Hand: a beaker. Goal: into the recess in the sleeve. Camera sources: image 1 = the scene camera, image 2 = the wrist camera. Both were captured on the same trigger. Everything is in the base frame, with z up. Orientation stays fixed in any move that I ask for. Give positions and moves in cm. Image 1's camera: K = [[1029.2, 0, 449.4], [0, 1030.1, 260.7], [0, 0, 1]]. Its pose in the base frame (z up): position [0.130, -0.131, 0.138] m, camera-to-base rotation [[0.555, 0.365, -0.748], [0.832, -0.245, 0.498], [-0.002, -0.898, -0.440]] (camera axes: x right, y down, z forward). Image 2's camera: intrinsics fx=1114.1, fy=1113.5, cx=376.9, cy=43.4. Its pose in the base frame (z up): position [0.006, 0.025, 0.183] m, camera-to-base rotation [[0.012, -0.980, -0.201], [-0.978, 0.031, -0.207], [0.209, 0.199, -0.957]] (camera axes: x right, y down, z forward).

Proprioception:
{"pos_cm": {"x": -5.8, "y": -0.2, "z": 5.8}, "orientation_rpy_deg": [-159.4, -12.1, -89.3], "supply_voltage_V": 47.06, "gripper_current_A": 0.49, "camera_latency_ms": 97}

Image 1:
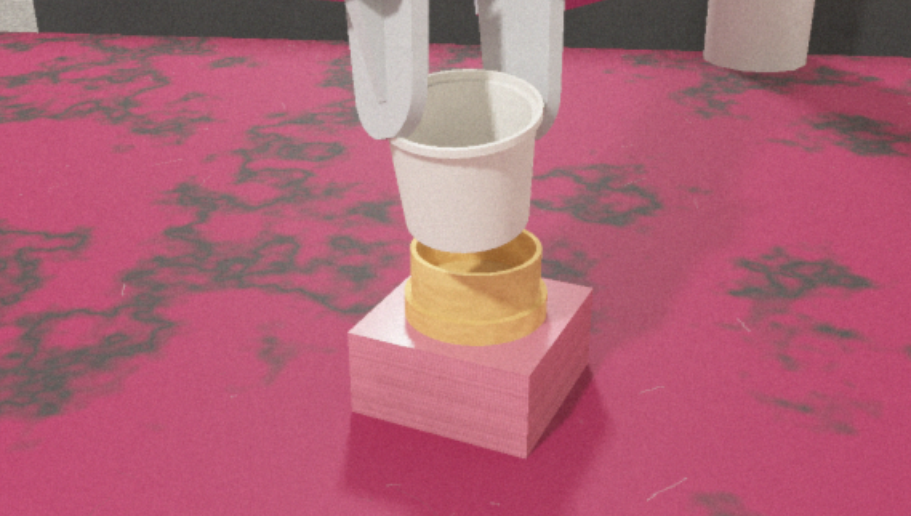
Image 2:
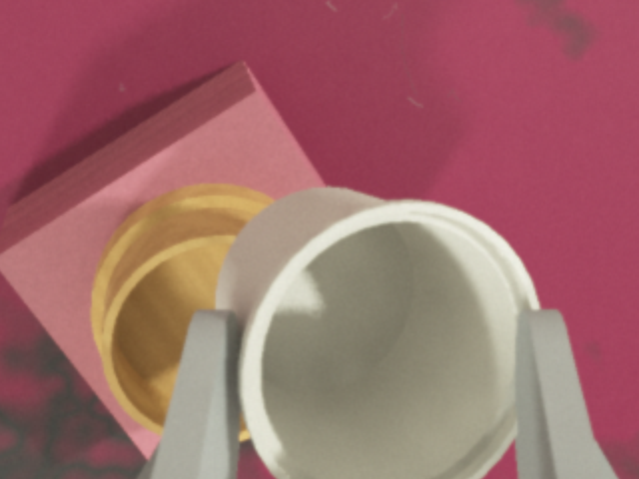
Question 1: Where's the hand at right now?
{"x": -5.8, "y": -0.2, "z": 5.8}
